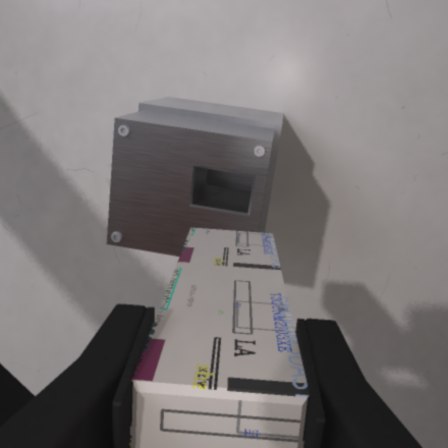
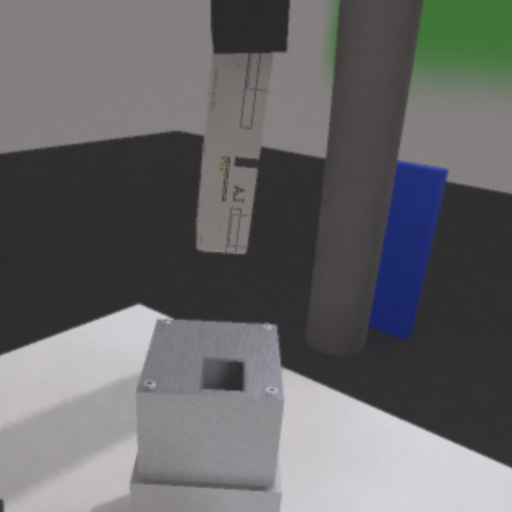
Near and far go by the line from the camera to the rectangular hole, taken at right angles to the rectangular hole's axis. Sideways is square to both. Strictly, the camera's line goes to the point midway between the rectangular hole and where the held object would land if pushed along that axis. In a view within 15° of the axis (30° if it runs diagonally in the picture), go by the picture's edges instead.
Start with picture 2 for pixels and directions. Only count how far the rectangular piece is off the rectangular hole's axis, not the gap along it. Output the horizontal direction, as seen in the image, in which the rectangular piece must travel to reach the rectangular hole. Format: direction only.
right

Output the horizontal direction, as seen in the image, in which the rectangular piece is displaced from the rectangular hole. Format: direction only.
left

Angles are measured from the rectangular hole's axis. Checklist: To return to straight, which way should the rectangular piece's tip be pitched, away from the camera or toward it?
The tip should be pitched 5° toward the camera.

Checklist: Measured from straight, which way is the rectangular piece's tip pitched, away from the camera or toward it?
The tip is pitched 5° away from the camera.

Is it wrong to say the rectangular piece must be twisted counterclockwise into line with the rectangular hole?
Yes

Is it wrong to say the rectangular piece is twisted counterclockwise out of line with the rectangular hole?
No

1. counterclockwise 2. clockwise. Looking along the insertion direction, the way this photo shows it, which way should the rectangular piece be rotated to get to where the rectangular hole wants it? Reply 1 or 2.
2

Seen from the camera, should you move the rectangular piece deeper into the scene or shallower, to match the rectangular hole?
Deeper

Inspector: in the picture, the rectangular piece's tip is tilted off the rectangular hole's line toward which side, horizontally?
Left

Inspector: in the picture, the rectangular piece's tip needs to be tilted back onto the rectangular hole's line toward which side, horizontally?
Right

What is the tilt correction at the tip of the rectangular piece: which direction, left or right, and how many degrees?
Right, 3°
